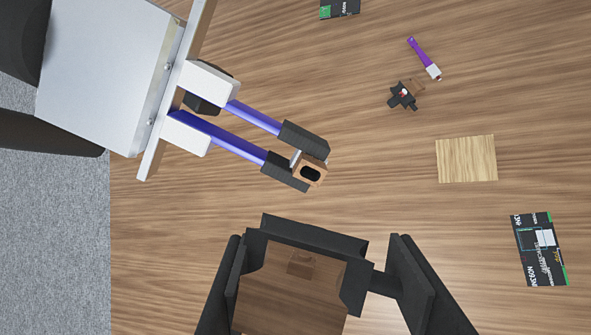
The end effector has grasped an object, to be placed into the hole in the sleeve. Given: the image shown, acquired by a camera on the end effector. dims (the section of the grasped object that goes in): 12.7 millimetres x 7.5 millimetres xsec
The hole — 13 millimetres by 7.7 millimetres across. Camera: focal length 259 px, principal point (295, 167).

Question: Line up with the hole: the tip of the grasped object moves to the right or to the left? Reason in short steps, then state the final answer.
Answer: Tip at (314, 233), hole at (310, 173)
Gap along the axis ≈ 64.9 mm
Pushed straight in, it lands at (305, 168)
Its miss has a component of 3.8 px to the left
Scale that way ≈ 1.66 px/mm
Offset = 3.8 / 1.66 = 2.3 mm
So: right

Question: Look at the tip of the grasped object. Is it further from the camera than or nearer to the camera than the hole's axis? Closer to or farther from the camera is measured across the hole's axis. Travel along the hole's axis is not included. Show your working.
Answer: Tip at (314, 233), hole at (310, 173)
Gap along the axis ≈ 64.9 mm
Pushed straight in, it lands at (305, 168)
Its miss has a component of 5.5 px nearer to the camera
Scale that way ≈ 1.54 px/mm
Offset = 5.5 / 1.54 = 3.6 mm
So: nearer

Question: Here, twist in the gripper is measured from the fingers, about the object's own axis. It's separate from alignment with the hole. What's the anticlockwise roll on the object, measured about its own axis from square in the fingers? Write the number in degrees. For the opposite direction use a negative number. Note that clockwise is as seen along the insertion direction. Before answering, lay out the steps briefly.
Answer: Across its tip, its midline runs from (301, 229) to (327, 236)
Square in the fingers, that would run from (300, 232) to (327, 234)
So it's rolled about 12° clockwise
So: -12

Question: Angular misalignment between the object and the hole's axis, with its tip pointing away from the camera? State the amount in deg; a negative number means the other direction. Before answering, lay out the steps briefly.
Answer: If it were straight, the object would be seen about 36° from end-on
It's seen about 21° from end-on
Its back end leans 36 - 21 = 15° nearer to the camera, so its tip points further from the camera
So: 15

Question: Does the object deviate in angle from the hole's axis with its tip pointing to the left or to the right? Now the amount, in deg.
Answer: right, 9°

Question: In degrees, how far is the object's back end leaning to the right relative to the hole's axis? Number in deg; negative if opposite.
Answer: -9

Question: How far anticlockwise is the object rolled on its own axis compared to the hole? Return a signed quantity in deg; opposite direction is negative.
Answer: 17

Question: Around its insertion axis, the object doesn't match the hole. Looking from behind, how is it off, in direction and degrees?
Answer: Counter-clockwise by 17°
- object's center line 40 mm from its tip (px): (293, 299)
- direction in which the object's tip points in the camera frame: [0.18, -0.11, 0.98]
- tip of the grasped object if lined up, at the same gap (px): (321, 240)
